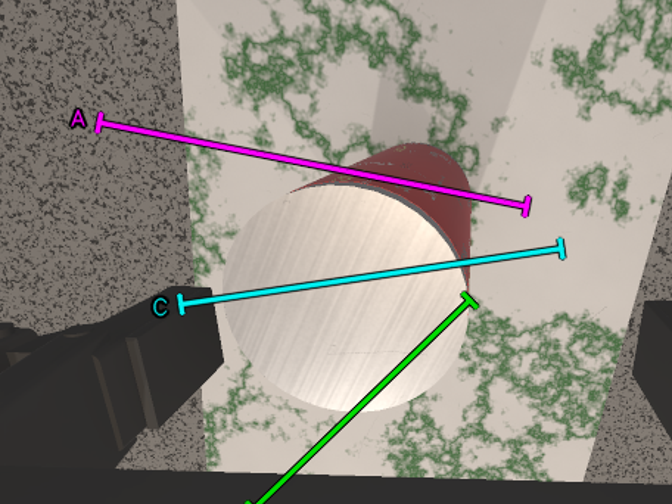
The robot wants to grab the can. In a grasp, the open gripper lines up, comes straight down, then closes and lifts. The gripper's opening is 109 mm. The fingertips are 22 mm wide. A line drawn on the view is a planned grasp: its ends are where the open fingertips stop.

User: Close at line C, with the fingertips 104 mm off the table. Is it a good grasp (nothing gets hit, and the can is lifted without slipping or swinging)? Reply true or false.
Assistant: true
